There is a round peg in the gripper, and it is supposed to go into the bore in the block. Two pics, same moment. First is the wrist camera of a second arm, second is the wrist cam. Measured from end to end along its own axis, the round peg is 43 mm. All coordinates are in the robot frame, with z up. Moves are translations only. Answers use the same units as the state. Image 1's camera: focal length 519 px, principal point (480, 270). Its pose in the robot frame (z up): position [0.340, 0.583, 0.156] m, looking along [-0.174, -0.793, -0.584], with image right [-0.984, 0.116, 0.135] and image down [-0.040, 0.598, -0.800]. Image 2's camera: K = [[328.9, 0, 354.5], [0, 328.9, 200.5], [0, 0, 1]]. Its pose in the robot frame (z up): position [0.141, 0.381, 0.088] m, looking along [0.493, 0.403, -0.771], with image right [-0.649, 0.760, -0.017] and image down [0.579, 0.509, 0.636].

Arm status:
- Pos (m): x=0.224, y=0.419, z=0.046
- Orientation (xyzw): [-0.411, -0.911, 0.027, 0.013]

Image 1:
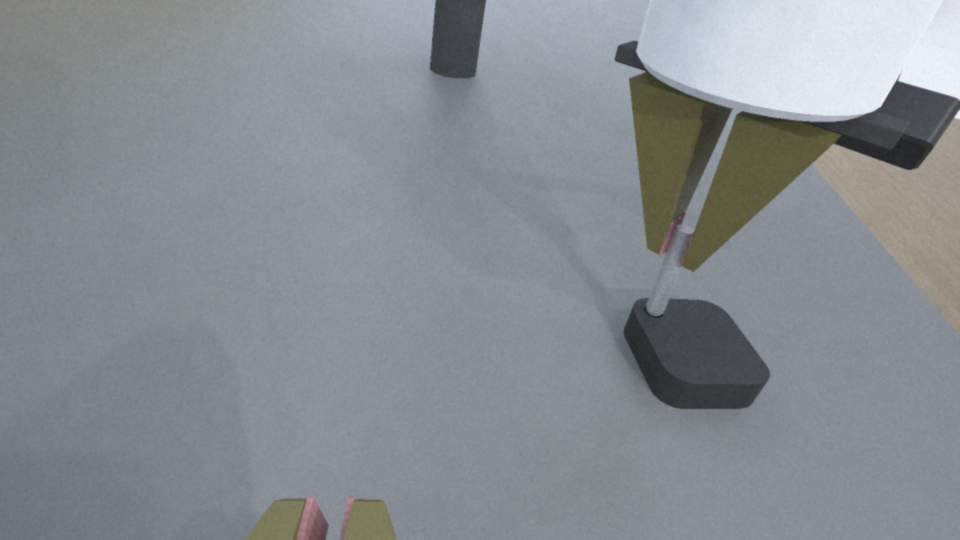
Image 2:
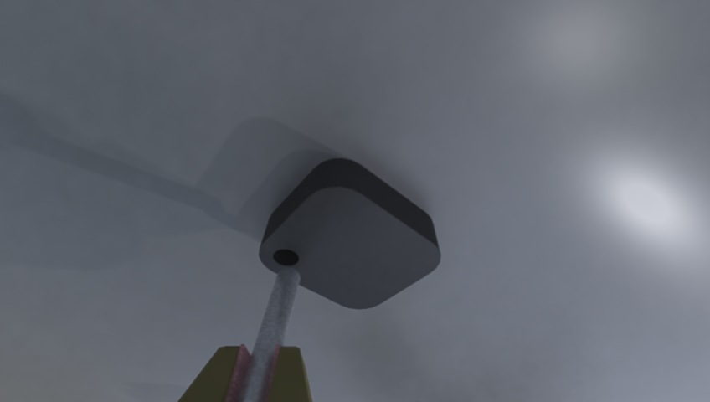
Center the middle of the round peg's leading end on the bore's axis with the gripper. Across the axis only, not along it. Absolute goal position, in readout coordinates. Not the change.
x=0.221, y=0.415, z=0.046
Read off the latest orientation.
[-0.411, -0.911, 0.027, 0.013]
